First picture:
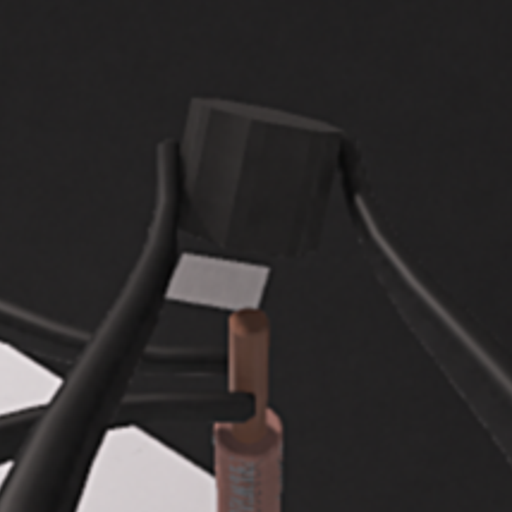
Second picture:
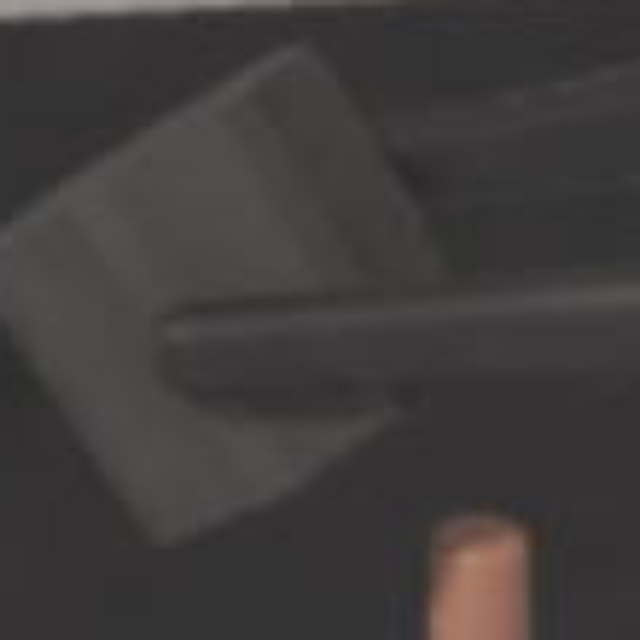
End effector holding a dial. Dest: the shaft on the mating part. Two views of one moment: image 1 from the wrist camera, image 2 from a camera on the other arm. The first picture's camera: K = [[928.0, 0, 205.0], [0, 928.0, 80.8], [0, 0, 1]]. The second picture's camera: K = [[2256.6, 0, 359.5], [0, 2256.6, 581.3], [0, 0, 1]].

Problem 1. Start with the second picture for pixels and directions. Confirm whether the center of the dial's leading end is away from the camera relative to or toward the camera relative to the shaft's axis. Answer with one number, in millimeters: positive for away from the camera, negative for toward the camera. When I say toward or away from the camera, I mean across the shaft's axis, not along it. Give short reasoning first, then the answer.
The second picture: leading end at x=311, y=429, shaft at x=478, y=533
The first picture: leading end at x=241, y=233, shaft at x=249, y=320
Let g be the gap along the axis, d the offset away from the second picture's camera, and s the offset to the right in the second picture
s ≈ -11.7 mm
In the second picture it looks 7.2 mm out along the axis: 0.89 g + 0.46 d + 0.02 s = 7.2
In the first picture it looks -1.4 mm across the axis (right is positive): 1.0 d - 0.1 s = -1.4
Solving: g = 9.7 mm, d = -2.6 mm
Final answer: -2.6
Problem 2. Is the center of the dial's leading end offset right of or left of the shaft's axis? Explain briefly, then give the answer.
Leading end at x=311, y=429, shaft at x=478, y=533
Gap along the axis ≈ 9.7 mm
Pushed straight on, it lands at x=315, y=552
Its miss has a component of 163.1 px left
Scale that way ≈ 13.9 px/mm
Offset = 163.1 / 13.9 = 11.7 mm
Final answer: Left
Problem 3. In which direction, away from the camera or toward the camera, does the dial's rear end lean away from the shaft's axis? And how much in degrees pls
Away, 10 deg
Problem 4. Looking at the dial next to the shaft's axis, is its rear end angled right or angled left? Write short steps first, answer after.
Leading end at x=311, y=429
20 mm back along its center line: x=153, y=182
If it were straight, that would be at x=302, y=149
The difference has a component of 153.8 px left
At about 15.1 px/mm, that's 153.8 / 15.1 = 10.2 mm
Its rear end leans asin(10.2 / 20) = 31° that way, so its leading end points right
Final answer: Left
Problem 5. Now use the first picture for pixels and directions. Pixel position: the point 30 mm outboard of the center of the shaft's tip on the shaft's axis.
x=249, y=190
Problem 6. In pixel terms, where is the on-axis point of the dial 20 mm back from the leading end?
x=264, y=127
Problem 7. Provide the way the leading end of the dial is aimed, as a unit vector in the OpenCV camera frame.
[-0.20, 0.98, 0.07]
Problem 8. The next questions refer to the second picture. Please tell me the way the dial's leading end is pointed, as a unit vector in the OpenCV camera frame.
[0.52, 0.81, 0.26]
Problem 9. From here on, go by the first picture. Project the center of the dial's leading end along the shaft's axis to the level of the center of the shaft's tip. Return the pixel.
x=242, y=272
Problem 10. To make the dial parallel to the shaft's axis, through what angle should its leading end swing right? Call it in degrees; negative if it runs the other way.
+12
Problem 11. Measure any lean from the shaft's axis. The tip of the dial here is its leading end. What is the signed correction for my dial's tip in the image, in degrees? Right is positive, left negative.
12°
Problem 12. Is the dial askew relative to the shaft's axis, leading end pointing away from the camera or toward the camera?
Toward
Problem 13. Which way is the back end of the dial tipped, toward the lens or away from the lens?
Away from the lens
